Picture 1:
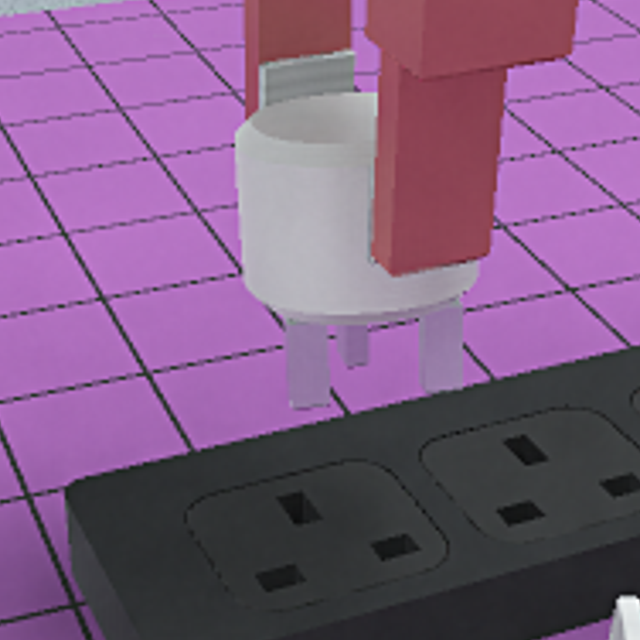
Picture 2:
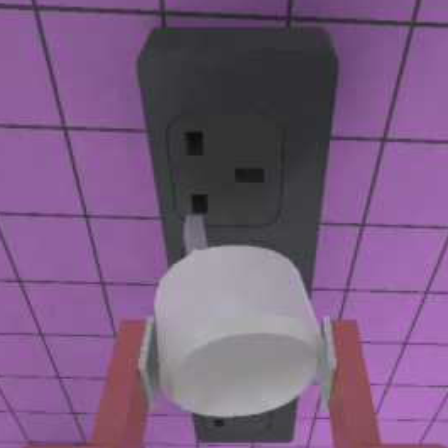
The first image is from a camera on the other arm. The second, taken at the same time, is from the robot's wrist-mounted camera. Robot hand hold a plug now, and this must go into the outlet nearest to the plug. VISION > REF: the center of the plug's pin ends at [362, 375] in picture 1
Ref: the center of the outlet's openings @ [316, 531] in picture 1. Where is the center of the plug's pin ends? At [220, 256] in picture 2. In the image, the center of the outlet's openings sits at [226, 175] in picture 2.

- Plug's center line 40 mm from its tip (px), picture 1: [355, 134]
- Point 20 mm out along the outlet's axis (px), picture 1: [317, 438]
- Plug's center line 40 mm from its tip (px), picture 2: [243, 368]
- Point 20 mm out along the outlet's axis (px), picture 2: [224, 212]
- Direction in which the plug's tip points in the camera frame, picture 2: [-0.18, -0.71, 0.68]
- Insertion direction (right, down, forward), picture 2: [0.00, -0.71, 0.70]
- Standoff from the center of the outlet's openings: 31.4 mm
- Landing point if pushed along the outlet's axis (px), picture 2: [224, 195]
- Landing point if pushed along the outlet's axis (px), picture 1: [356, 524]
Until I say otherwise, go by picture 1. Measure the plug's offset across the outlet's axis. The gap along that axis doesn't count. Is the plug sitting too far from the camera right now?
Yes
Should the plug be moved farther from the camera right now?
No
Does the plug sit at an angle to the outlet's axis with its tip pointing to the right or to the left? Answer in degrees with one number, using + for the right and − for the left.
4
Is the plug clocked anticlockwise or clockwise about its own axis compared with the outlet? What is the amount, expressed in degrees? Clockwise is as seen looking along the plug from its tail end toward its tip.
Clockwise, 13°
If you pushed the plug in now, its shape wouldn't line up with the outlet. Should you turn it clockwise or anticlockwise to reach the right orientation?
Turn it anticlockwise.
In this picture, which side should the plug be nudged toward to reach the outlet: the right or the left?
It should be nudged toward the left.
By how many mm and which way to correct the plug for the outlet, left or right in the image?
7.2 mm left
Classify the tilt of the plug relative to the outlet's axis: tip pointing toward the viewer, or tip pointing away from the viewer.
Toward
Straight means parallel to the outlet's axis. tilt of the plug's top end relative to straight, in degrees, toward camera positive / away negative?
-10°
